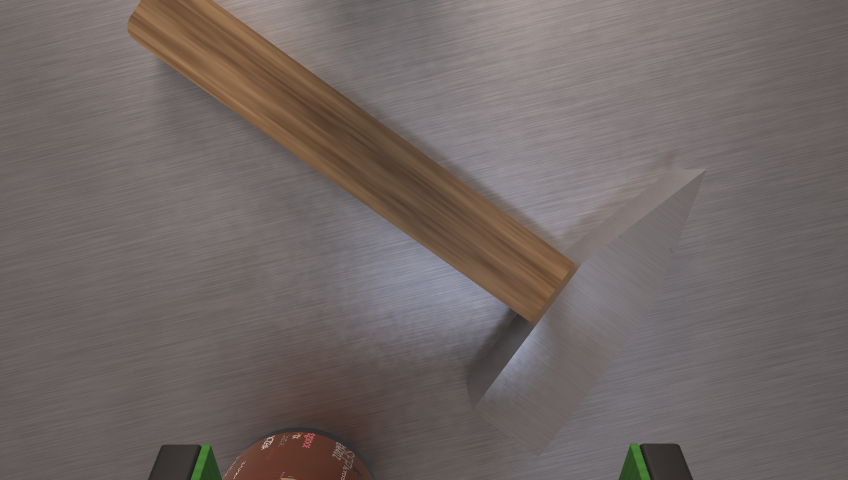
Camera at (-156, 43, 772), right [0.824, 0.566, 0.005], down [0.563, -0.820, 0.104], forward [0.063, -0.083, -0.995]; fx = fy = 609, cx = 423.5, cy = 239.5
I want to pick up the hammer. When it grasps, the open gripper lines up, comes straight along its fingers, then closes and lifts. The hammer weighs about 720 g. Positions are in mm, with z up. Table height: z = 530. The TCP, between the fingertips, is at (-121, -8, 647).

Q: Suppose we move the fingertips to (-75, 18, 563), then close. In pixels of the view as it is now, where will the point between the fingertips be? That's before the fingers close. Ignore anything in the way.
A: (568, 364)

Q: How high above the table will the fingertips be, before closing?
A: 33 mm

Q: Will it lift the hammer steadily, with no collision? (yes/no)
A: no

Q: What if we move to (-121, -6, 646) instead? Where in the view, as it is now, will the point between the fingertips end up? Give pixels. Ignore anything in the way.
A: (426, 454)

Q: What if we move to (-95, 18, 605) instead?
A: (547, 371)
